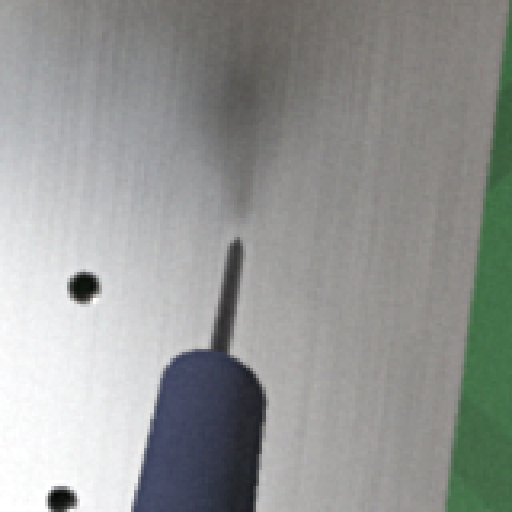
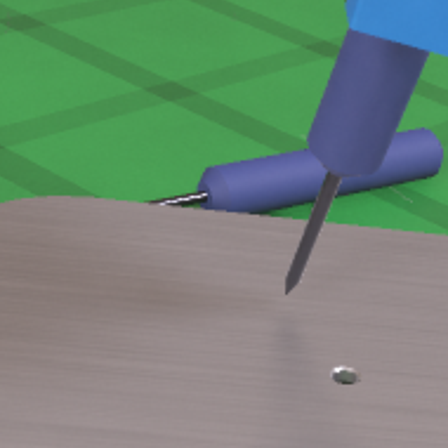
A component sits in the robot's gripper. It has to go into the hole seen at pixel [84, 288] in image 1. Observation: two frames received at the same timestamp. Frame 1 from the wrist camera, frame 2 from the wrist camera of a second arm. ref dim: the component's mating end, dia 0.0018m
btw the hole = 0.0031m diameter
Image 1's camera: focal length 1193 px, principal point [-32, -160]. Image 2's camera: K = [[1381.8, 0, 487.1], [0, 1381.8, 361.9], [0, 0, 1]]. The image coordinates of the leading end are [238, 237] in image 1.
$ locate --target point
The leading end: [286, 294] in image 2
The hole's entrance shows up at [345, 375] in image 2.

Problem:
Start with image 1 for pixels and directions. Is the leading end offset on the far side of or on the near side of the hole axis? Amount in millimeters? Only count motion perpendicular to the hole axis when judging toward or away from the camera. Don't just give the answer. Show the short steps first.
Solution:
Image 1: leading end at [238, 237], hole at [84, 288]
Image 2: leading end at [286, 294], hole at [345, 375]
Let g be the gap along the axis, d the offset away from image 1's camera, and s the offset to the right in image 1
s ≈ 16.3 mm
In image 1 it looks -4.2 mm out along the axis: 0.4 g + 0.9 d - 0.14 s = -4.2
In image 2 it looks 9.1 mm out along the axis: 0.84 g + 0.18 d + 0.51 s = 9.1
Solving: g = 1.5 mm, d = -2.8 mm
So: Near side, 2.8 mm
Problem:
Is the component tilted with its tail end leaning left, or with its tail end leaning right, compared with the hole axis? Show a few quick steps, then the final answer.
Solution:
Leading end at [238, 237]
30 mm back along its center line: [202, 458]
If it were straight, that would be at [301, 391]
The difference has a component of 110.4 px left
At about 13.25 px/mm, that's 110.4 / 13.25 = 8.3 mm
Its tail end leans asin(8.3 / 30) = 16° that way, so its leading end points right
So: Left
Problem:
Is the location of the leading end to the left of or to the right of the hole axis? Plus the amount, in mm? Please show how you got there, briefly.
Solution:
Leading end at [238, 237], hole at [84, 288]
Gap along the axis ≈ 1.6 mm
Pushed straight in, it lands at [236, 230]
Its miss has a component of 160.3 px right
Scale that way ≈ 9.84 px/mm
Offset = 160.3 / 9.84 = 16.3 mm
So: Right, 16.3 mm
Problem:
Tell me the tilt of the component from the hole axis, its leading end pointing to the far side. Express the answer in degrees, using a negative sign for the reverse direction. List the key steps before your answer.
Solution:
Leading end at [238, 237]
30 mm back along its center line: [202, 458]
If it were straight, that would be at [301, 391]
The difference has a component of 59.3 px to the far side
At about 12.86 px/mm, that's 59.3 / 12.86 = 4.6 mm
Its tail end leans asin(4.6 / 30) = 9° that way, so its leading end points to the near side
So: -9
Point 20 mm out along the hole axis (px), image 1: [91, 388]
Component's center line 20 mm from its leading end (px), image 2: [337, 169]
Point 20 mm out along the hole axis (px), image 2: [362, 217]
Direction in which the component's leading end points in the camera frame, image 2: [-0.38, 0.67, 0.64]
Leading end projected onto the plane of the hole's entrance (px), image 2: [285, 305]
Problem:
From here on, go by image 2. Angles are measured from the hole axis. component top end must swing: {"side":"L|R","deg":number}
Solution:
{"side":"L","deg":13}
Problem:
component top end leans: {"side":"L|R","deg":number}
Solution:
{"side":"R","deg":13}
